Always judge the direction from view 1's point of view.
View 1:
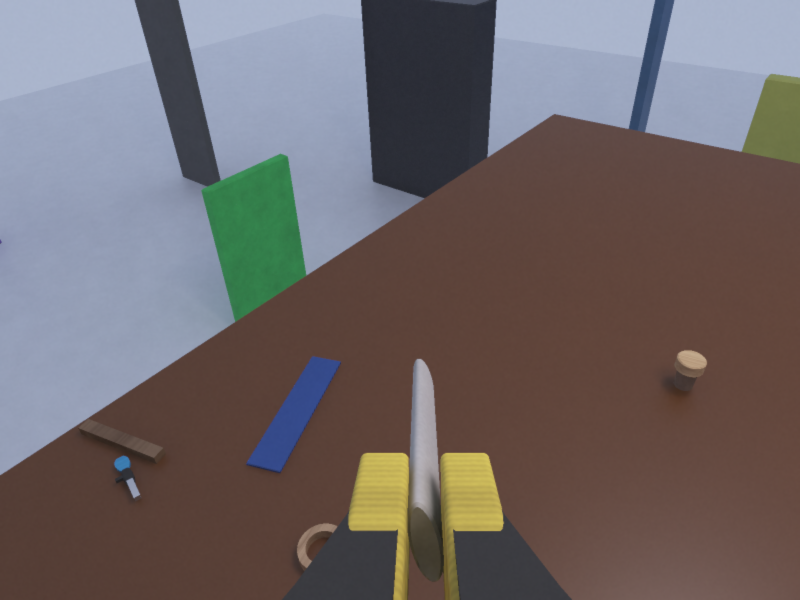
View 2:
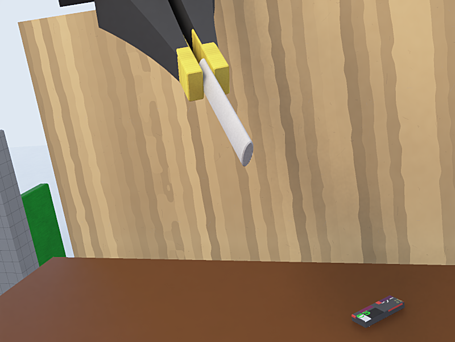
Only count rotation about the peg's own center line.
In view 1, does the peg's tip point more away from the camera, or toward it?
away
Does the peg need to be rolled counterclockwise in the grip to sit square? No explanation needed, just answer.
no
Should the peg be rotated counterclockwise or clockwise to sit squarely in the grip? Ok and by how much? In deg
clockwise, 11.5 degrees
